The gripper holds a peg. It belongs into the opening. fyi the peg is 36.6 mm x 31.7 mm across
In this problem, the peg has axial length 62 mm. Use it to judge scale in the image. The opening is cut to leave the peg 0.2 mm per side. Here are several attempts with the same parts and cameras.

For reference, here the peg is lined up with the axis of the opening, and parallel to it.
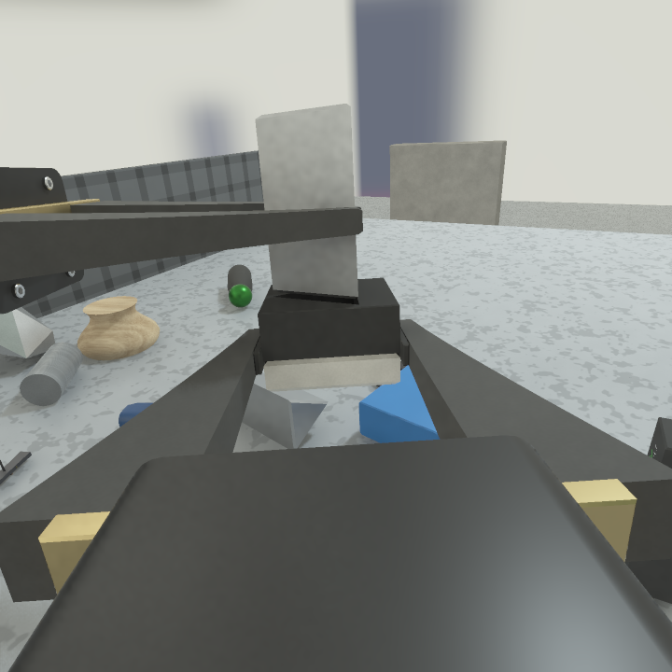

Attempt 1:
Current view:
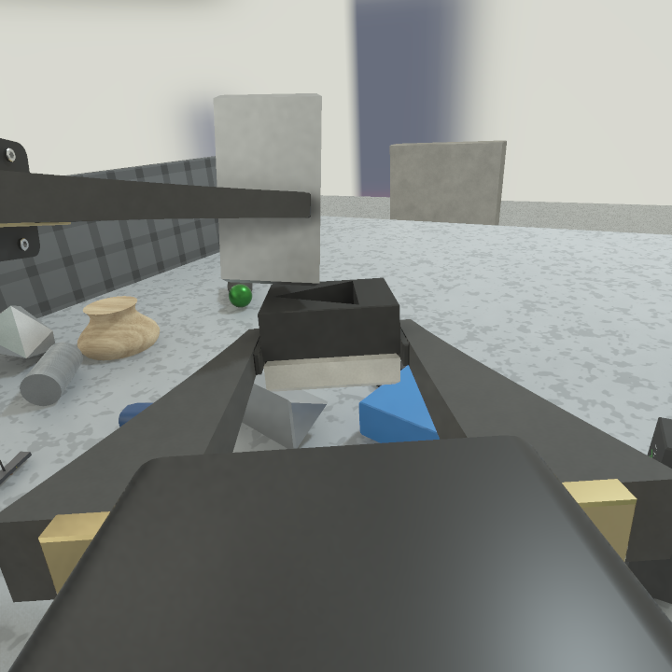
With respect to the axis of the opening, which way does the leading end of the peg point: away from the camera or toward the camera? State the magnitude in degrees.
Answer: toward, 5°

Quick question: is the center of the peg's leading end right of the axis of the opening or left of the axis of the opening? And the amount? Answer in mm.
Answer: left, 19 mm

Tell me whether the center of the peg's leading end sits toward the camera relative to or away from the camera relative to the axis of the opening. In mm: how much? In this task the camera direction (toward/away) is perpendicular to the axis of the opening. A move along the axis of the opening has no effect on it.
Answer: 0 mm
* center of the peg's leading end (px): [277, 280]
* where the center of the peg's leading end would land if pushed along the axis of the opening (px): [279, 297]
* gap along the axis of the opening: 7 mm

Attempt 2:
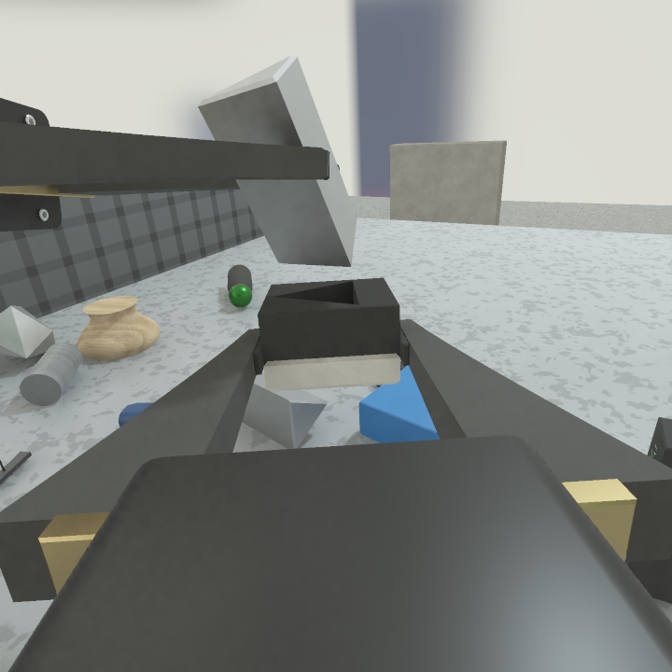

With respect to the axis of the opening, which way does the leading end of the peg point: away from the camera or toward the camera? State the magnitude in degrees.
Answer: away, 18°

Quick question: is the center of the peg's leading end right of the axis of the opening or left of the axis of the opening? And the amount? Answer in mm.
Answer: right, 1 mm

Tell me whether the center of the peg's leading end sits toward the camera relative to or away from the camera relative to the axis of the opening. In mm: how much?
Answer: away, 2 mm
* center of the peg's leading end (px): [329, 250]
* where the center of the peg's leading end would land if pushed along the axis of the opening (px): [331, 291]
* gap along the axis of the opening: 16 mm

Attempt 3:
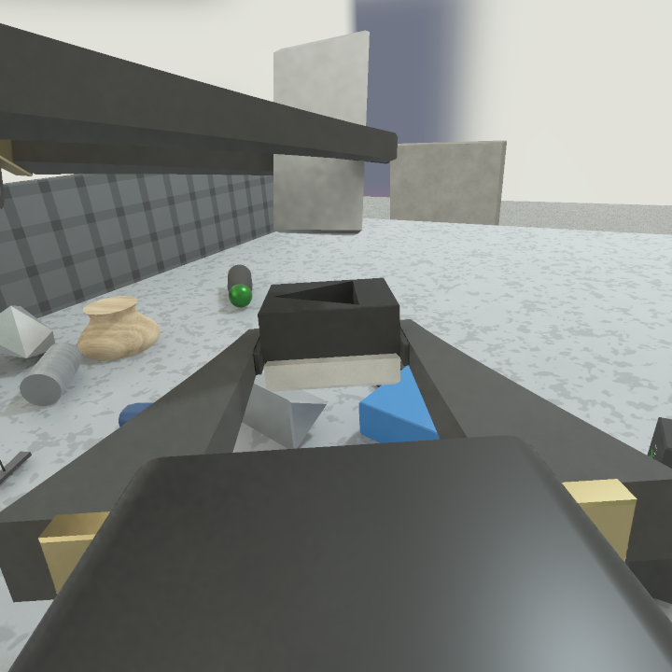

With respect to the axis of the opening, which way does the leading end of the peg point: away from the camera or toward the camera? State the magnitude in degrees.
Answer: toward, 8°

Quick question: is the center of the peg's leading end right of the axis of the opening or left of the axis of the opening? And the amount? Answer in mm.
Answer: right, 2 mm

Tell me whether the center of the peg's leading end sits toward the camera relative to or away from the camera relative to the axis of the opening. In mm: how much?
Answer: away, 1 mm
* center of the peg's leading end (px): [330, 234]
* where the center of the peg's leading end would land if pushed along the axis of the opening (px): [333, 292]
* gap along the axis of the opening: 22 mm

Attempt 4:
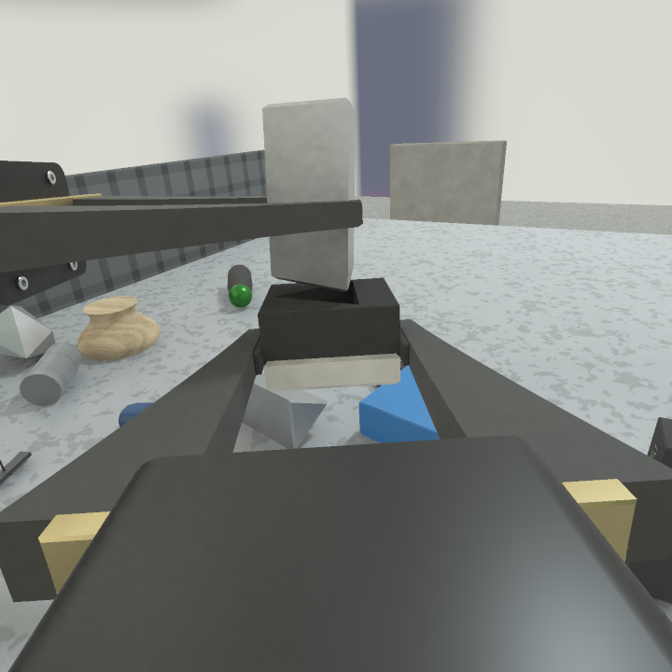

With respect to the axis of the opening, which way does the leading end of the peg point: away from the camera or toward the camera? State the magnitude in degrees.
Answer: away, 2°

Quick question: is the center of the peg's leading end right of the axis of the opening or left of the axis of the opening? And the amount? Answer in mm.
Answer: left, 1 mm

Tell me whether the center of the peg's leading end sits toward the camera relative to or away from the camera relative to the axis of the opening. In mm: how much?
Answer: away, 4 mm
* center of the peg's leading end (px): [324, 279]
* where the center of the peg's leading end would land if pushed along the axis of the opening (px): [324, 290]
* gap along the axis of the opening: 4 mm

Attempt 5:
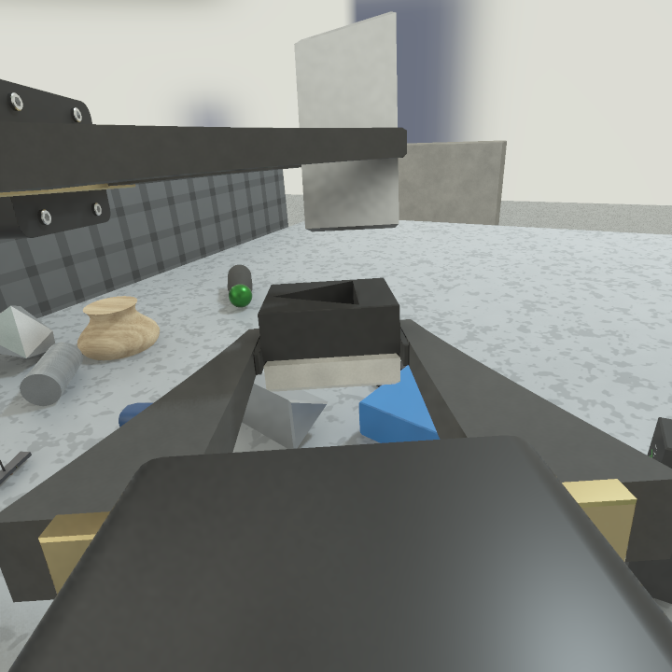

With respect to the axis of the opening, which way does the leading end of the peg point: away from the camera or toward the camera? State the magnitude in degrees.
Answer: toward, 7°

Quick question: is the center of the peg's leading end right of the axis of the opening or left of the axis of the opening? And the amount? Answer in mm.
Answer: right, 15 mm

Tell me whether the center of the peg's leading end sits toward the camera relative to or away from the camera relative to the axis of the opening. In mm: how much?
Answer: toward, 4 mm
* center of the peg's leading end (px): [363, 229]
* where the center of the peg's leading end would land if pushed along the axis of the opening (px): [365, 294]
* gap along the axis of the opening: 24 mm

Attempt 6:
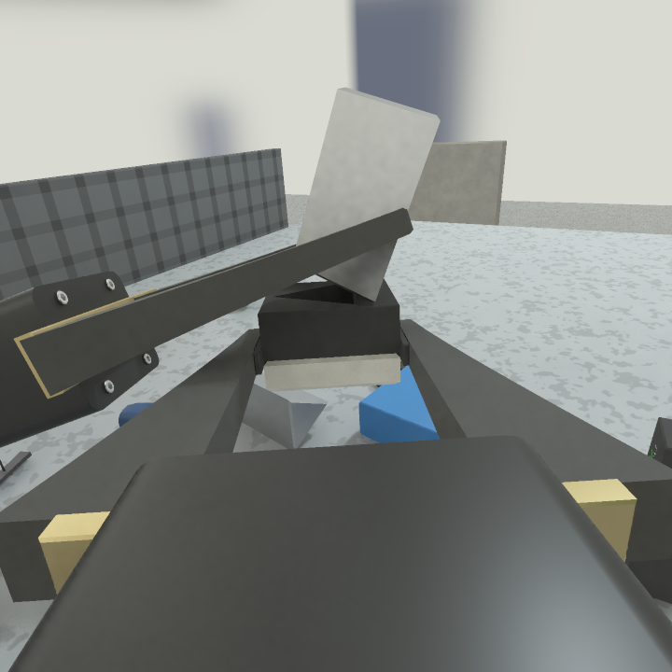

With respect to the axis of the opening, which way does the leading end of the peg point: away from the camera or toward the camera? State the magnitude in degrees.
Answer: away, 7°

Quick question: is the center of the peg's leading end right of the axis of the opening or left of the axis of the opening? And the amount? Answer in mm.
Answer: right, 7 mm
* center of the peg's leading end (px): [344, 279]
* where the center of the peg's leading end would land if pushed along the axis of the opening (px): [345, 292]
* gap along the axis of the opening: 5 mm

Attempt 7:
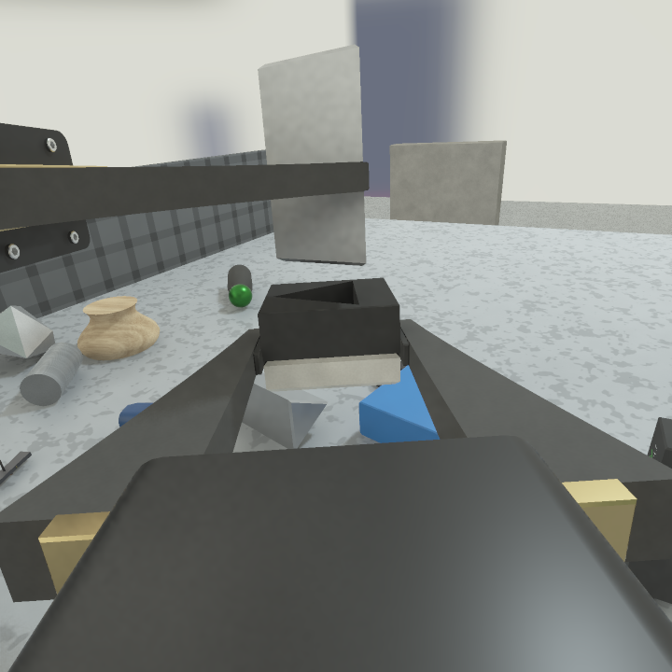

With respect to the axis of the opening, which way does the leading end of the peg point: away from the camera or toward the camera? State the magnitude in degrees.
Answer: 0°

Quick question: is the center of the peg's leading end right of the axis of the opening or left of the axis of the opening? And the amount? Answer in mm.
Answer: right, 3 mm

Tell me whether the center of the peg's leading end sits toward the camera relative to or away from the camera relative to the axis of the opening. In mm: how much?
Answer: toward, 9 mm
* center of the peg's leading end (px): [335, 258]
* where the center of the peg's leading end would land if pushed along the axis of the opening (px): [337, 298]
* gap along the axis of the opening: 15 mm
